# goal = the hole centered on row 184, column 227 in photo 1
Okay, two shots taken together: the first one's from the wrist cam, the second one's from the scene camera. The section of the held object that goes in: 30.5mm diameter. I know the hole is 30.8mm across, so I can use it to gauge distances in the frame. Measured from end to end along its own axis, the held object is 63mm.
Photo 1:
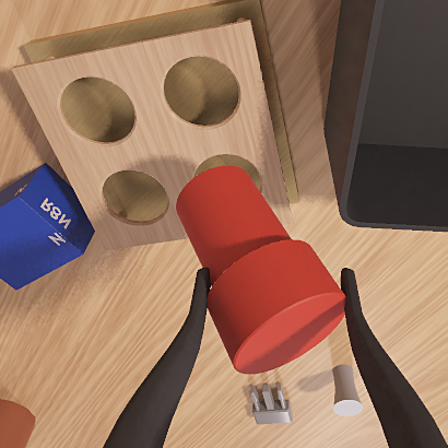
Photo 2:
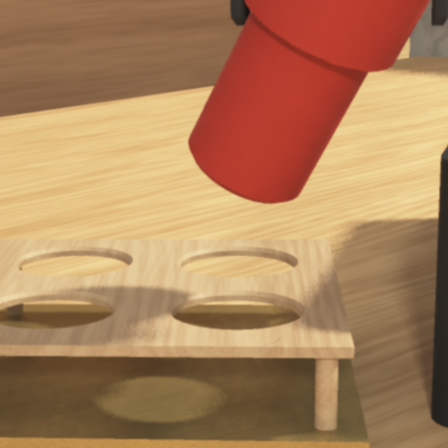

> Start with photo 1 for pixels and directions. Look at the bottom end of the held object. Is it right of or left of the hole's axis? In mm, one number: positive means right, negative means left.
-5.2

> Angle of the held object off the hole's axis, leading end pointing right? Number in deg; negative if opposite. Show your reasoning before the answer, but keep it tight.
Leading end at [212, 193]
50 mm back along its center line: [273, 301]
If it were straight, that would be at [192, 294]
The difference has a component of 83.2 px right
At about 3.34 px/mm, that's 83.2 / 3.34 = 24.9 mm
Its back end leans asin(24.9 / 50) = 30° that way, so its leading end points left
So: -30

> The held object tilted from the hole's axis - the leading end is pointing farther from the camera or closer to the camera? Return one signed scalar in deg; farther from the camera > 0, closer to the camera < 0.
-7

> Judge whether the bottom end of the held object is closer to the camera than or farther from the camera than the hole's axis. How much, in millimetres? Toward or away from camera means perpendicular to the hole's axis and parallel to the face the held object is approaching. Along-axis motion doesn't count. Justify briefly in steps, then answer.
Photo 1: leading end at [212, 193], hole at [227, 184]
Photo 2: leading end at [241, 170], hole at [236, 309]
Let g be the gap along the axis, d the offset away from photo 1's camera, and s the offset to the right in photo 1
s ≈ -5.2 mm
In photo 1 it looks 4.2 mm out along the axis: 0.57 g + 0.82 d + 0.02 s = 4.2
In photo 2 it looks 34.1 mm out along the axis: 0.96 g - 0.27 d - 0.11 s = 34.1
Solving: g = 30.4 mm, d = -15.9 mm
So: 15.9 mm closer
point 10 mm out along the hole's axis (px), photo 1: [225, 197]
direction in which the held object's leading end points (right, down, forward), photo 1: [-0.45, -0.64, 0.62]
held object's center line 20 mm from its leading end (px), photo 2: [277, 103]
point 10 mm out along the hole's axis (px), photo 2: [236, 268]
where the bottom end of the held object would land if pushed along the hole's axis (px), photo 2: [241, 289]
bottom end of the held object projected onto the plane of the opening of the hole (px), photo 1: [220, 152]

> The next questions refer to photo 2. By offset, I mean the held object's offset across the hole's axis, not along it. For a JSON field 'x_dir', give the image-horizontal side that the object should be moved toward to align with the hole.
left

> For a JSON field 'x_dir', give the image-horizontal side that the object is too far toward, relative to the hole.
right
